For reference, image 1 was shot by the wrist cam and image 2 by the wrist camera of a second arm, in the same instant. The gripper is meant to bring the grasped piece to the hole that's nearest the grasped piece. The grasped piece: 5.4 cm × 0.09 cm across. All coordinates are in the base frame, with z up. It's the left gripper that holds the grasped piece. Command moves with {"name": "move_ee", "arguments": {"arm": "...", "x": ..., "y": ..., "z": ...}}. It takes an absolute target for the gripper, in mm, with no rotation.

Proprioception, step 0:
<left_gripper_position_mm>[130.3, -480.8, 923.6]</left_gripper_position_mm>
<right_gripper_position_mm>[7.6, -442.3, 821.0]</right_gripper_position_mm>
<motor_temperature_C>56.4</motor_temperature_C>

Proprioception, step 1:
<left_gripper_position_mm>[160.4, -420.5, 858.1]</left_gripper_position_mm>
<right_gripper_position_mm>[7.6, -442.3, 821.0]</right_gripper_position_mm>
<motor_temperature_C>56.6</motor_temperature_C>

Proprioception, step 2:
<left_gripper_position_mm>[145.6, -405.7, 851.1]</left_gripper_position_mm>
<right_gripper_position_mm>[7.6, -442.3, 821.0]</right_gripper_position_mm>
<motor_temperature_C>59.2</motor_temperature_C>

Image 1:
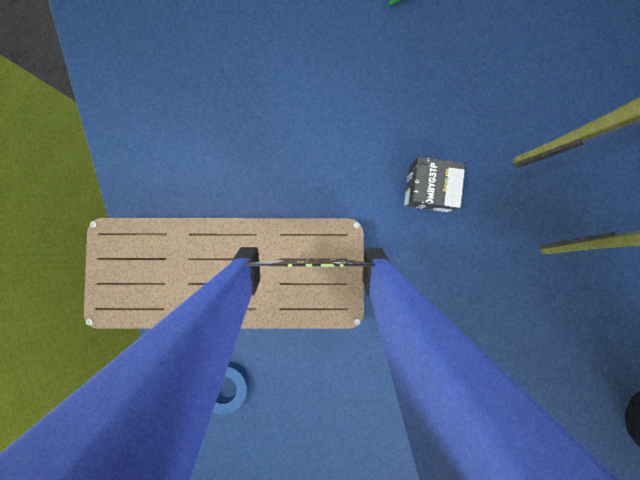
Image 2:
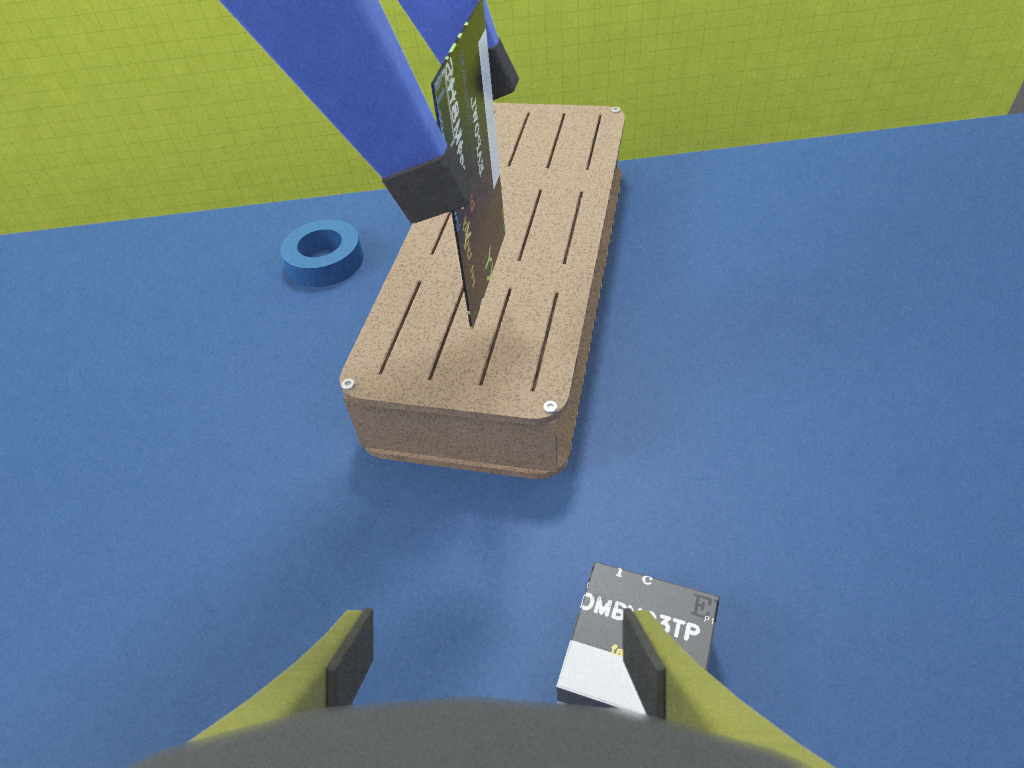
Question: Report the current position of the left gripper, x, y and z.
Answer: [145.6, -405.7, 851.1]

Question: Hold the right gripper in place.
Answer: {"name": "move_ee", "arguments": {"arm": "right", "x": 7.6, "y": -442.3, "z": 821.0}}
